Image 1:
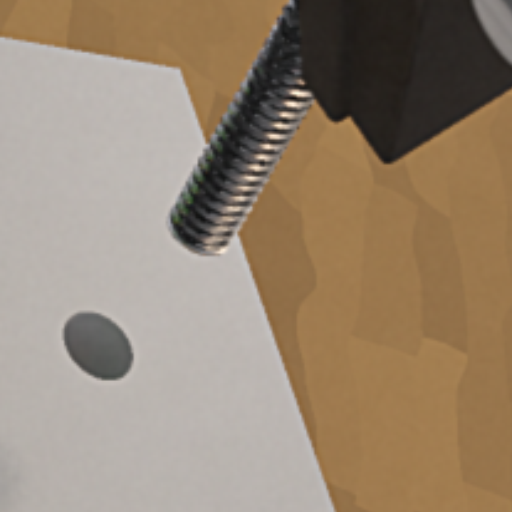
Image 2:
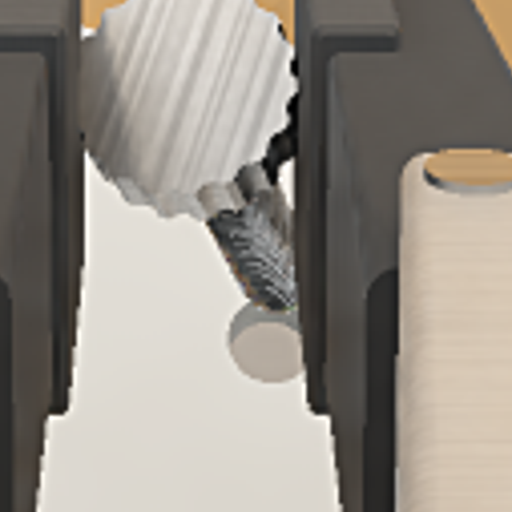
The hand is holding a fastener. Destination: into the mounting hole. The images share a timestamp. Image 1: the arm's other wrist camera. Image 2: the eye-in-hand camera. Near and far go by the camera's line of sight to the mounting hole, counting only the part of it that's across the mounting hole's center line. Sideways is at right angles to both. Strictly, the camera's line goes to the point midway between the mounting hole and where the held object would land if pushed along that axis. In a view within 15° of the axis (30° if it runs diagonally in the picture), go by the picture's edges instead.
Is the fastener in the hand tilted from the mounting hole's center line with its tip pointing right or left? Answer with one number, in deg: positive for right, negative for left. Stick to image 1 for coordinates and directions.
+10
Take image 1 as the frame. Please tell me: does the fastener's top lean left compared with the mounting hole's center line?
yes
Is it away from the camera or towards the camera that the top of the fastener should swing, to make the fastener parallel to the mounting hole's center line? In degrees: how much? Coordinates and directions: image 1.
towards, 4°
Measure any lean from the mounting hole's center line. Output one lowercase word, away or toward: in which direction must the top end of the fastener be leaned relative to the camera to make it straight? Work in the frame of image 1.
toward
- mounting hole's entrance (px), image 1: (98, 345)
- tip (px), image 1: (196, 233)
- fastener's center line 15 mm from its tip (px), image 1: (273, 98)
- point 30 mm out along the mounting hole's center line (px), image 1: (281, 140)
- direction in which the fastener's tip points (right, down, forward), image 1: [-0.43, 0.78, 0.44]
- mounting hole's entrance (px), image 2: (272, 339)
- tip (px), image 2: (278, 276)
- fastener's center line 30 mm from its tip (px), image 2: (207, 134)
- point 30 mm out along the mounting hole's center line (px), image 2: (284, 214)
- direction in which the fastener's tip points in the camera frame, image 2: [0.18, 0.49, 0.85]
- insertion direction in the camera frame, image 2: [0.00, 0.50, 0.86]
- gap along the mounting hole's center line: 17 mm
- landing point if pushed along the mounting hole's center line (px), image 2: (272, 343)
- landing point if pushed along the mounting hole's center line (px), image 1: (95, 346)
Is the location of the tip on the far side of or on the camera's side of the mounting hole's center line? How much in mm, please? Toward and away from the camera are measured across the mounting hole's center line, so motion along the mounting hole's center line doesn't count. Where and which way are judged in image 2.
0 mm
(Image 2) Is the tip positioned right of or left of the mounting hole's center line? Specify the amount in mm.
0 mm
